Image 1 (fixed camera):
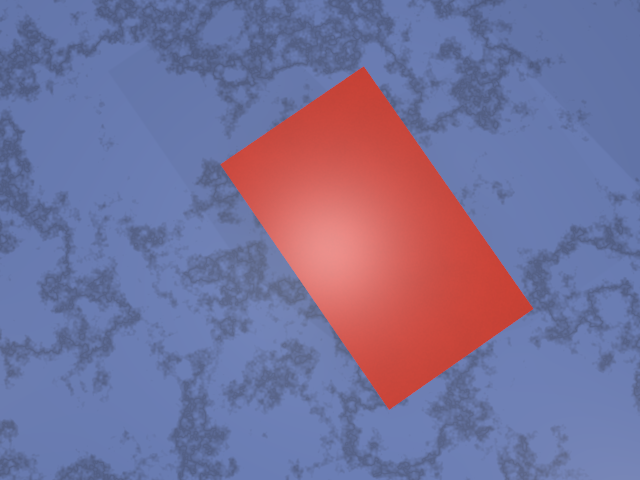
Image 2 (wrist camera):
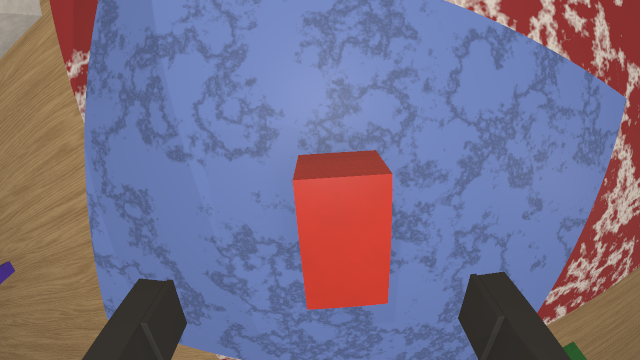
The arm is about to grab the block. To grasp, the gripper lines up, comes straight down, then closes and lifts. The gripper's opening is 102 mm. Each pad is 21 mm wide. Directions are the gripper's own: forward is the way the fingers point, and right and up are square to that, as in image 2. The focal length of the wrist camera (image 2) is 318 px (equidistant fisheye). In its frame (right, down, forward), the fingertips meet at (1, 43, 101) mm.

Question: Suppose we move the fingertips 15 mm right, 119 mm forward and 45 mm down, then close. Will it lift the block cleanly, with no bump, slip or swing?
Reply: Yes.

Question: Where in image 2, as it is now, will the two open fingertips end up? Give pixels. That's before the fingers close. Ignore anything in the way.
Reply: (272, 245) and (409, 241)

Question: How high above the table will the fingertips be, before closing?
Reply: 56 mm
